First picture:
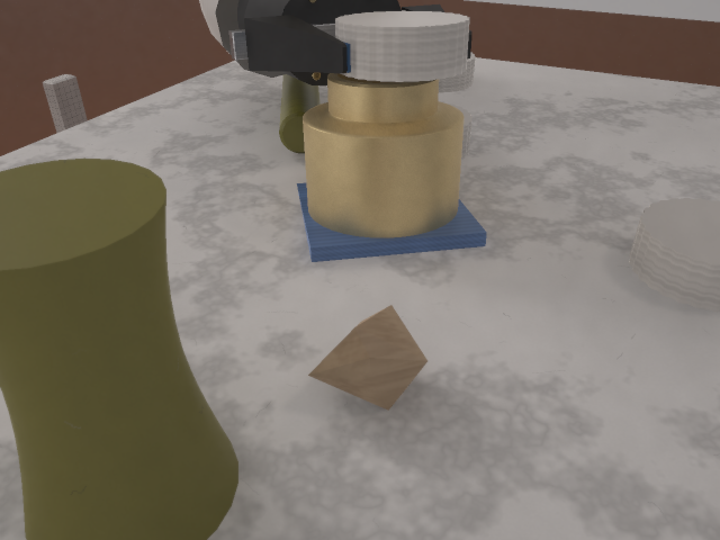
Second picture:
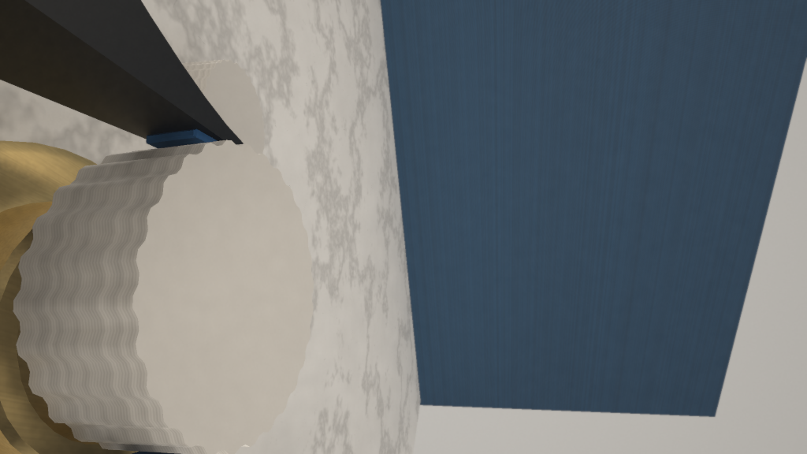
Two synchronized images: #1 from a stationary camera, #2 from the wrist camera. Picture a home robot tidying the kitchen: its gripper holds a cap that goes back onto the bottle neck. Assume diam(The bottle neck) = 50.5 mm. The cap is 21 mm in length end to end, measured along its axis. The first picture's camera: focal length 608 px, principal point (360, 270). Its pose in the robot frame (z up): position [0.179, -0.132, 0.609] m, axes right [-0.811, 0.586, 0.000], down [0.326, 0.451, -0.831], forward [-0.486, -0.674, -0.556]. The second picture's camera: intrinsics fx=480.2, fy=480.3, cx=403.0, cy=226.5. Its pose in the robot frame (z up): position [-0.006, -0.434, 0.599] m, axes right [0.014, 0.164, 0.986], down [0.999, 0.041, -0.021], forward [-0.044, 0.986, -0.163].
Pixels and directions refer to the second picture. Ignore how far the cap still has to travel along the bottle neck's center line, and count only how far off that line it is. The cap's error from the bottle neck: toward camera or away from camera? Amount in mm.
Away from camera, 5.2 mm.

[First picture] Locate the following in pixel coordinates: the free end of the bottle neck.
(383, 73)

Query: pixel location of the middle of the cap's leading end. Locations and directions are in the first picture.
(401, 68)

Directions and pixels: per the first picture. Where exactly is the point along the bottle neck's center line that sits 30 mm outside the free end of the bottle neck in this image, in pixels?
(383, 0)

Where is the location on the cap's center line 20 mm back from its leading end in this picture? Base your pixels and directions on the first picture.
(401, 20)

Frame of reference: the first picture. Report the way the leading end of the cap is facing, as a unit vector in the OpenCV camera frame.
[0.02, 0.88, 0.48]

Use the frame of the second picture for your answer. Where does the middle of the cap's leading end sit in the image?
(159, 294)

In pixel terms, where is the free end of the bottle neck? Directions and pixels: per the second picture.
(127, 326)

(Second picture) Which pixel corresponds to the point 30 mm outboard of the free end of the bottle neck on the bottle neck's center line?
(267, 324)

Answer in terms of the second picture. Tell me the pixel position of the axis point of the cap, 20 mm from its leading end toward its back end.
(246, 291)

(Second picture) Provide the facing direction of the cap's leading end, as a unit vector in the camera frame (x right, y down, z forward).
[-0.97, 0.06, 0.24]

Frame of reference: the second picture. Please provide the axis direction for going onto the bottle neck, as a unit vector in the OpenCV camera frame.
[-0.97, 0.06, 0.24]

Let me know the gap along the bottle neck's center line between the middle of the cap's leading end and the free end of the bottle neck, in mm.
2.3 mm

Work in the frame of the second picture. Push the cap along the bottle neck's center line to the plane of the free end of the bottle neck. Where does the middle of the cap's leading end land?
(149, 294)

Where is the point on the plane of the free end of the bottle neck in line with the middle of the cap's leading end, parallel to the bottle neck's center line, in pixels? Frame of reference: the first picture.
(400, 73)

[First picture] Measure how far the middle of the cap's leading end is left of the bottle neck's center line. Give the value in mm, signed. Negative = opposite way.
-8.0

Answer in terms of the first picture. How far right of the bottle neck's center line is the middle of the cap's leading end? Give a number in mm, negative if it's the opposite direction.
8.0
